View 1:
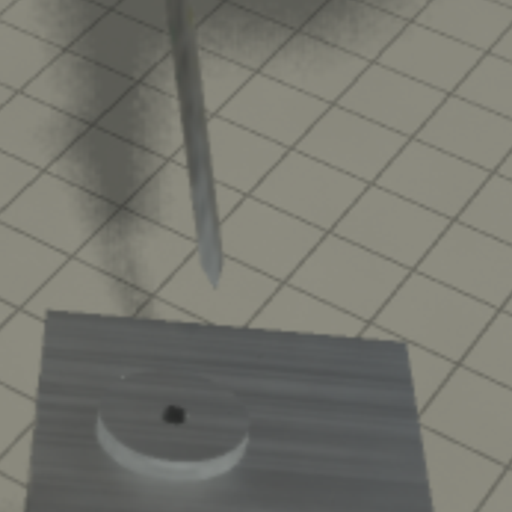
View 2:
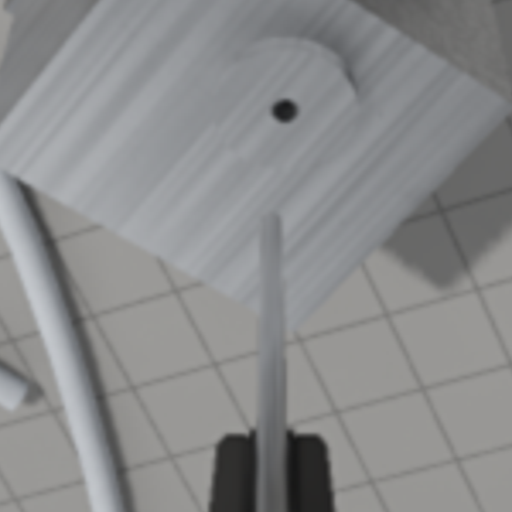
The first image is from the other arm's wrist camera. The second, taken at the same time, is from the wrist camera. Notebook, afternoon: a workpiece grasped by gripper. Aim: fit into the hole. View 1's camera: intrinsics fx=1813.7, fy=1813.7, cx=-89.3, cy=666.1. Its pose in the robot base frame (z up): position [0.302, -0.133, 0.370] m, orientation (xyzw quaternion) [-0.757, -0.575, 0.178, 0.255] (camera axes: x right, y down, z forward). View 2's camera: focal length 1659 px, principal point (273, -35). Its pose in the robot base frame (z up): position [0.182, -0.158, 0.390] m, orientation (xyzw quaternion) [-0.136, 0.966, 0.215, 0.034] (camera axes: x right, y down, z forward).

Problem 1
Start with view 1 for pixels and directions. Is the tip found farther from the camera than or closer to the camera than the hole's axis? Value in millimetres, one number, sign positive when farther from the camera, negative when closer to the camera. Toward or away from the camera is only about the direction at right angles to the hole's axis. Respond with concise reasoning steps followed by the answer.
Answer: View 1: tip at (215, 287), hole at (174, 414)
View 2: tip at (271, 211), hole at (285, 111)
Let g be the gap along the axis, d the offset away from view 1's camera, and s the offset to the right in view 1
s ≈ 1.9 mm
In view 1 it looks 13.2 mm out along the axis: 0.81 g + 0.59 d = 13.2
In view 2 it looks -1.6 mm across the axis (right is positive): 0.73 d - 0.69 s = -1.6
Solving: g = 16.6 mm, d = -0.4 mm
Final answer: -0.4
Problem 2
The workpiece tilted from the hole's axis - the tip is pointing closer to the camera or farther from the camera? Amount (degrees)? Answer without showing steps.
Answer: 12 degrees farther
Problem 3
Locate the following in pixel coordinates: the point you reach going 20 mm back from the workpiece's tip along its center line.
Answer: (195, 129)
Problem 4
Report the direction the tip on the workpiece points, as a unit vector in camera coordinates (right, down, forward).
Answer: [0.23, 0.57, 0.79]
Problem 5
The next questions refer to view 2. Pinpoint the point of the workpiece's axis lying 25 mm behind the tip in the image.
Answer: (271, 308)
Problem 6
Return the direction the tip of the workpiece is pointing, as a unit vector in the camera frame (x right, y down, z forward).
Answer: [0.00, -0.20, 0.98]
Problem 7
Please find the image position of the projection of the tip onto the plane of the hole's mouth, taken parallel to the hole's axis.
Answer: (271, 119)
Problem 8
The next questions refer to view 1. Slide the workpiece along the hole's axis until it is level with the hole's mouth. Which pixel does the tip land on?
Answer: (191, 419)
